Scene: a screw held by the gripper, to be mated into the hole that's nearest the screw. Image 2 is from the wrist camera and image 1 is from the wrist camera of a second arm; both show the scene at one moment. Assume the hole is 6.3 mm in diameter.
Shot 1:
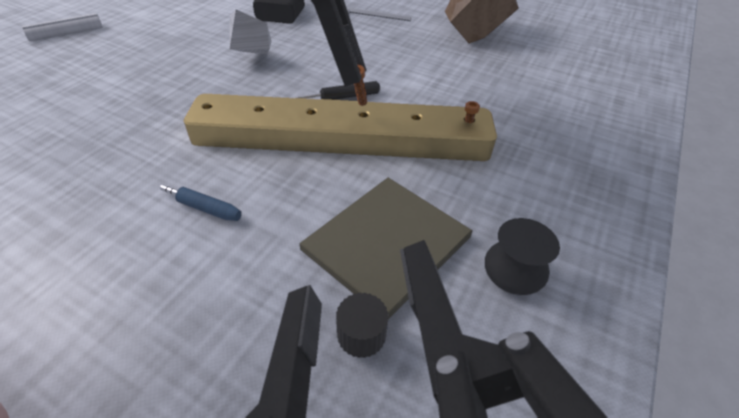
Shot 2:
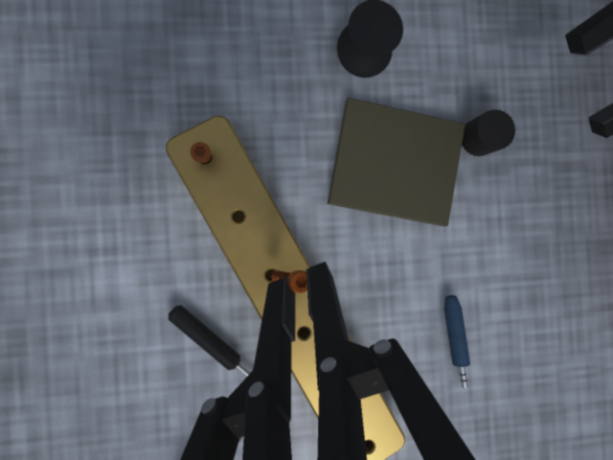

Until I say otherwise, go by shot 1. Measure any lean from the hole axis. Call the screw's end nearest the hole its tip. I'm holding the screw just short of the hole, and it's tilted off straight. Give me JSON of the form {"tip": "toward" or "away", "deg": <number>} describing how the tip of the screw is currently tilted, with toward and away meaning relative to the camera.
{"tip": "away", "deg": 17}

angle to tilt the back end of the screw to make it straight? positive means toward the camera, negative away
-17°

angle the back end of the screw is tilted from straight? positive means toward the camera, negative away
+17°

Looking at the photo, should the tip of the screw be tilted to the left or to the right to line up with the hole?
To the left.

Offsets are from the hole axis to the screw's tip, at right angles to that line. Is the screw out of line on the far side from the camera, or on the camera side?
On the camera side, 3 mm.

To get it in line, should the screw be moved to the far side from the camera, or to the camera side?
To the far side from the camera, 3 mm.
